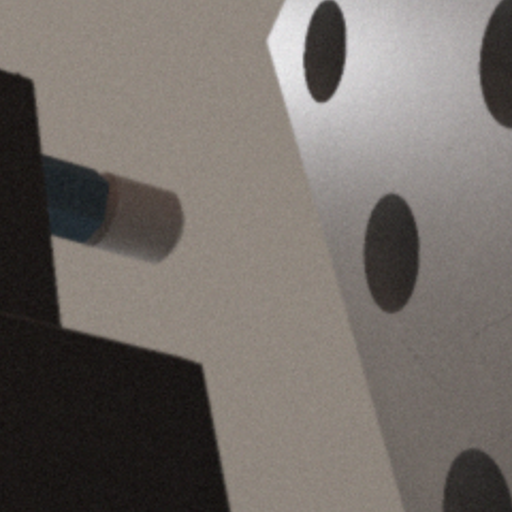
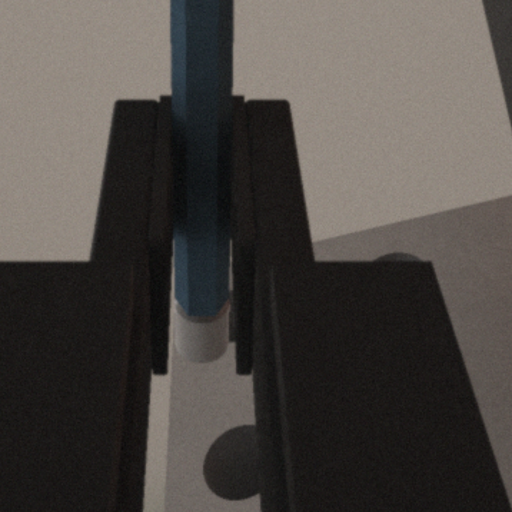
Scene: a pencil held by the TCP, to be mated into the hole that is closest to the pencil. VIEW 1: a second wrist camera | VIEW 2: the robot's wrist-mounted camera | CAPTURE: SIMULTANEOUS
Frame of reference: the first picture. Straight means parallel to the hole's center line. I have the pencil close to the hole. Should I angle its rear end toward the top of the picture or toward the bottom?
Bottom
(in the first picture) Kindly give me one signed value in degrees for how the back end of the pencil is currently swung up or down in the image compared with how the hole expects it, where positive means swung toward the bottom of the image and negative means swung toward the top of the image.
-11°
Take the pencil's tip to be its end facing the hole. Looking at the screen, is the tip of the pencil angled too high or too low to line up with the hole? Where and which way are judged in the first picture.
Too low
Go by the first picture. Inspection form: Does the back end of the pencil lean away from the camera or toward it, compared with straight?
The back end leans 14° toward the camera.
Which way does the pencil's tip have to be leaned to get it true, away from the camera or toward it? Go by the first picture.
Toward
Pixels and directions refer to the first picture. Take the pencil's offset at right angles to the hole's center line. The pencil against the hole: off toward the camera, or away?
toward the camera
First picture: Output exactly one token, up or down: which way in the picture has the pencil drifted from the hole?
up
